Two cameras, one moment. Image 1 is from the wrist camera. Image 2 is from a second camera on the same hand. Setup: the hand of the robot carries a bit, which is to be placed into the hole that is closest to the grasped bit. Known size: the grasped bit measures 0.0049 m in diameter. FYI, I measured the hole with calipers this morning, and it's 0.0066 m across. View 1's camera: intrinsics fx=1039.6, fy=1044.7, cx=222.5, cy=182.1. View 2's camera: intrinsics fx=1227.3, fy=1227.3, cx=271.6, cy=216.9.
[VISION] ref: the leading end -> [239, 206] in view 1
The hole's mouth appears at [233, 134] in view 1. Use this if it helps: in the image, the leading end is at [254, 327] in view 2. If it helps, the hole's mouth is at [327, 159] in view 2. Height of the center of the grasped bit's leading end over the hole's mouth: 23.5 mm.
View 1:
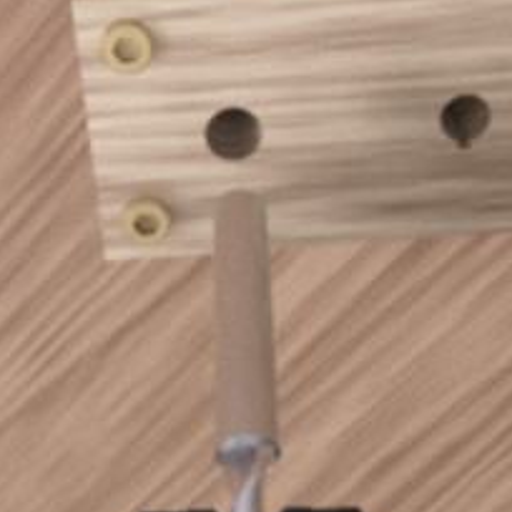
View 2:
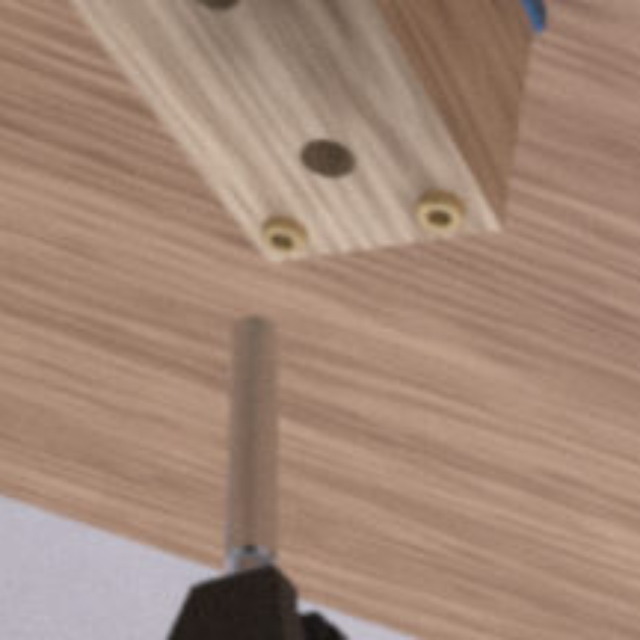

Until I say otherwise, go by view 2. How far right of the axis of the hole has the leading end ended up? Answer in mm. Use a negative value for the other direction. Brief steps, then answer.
Leading end at [254, 327], hole at [327, 159]
Gap along the axis ≈ 23.5 mm
Pushed straight in, it lands at [303, 163]
Its miss has a component of 21.9 px left
Scale that way ≈ 8.57 px/mm
Offset = 21.9 / 8.57 = 2.6 mm
Answer: -2.6
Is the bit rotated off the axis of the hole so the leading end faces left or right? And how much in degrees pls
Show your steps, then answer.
Leading end at [254, 327]
20 mm back along its center line: [252, 493]
If it were straight, that would be at [204, 497]
The difference has a component of 45.3 px right
At about 10.51 px/mm, that's 45.3 / 10.51 = 4.3 mm
Its rear end leans asin(4.3 / 20) = 12° that way, so its leading end points left
Answer: left, 12°
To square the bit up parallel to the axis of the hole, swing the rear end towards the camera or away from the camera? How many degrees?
away, 8°
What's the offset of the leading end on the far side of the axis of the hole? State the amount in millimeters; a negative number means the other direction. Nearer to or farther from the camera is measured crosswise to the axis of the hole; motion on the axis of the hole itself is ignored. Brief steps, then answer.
View 2: leading end at [254, 327], hole at [327, 159]
View 1: leading end at [239, 206], hole at [233, 134]
Let g be the gap along the axis, d the offset away from view 2's camera, and s the offset to the right in view 2
s ≈ -2.6 mm
In view 2 it looks 19.2 mm out along the axis: 0.76 g + 0.65 d + 0.01 s = 19.2
In view 1 it looks 6.6 mm out along the axis: 0.41 g - 0.57 d + 0.71 s = 6.6
Solving: g = 23.5 mm, d = 2.1 mm
Answer: 2.1
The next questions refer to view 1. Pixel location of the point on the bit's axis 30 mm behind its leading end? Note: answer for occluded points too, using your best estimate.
[249, 494]
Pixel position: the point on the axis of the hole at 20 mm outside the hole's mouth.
[240, 218]
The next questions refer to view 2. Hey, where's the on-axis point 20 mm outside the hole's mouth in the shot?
[288, 297]
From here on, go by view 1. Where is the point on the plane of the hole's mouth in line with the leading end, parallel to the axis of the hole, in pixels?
[231, 107]
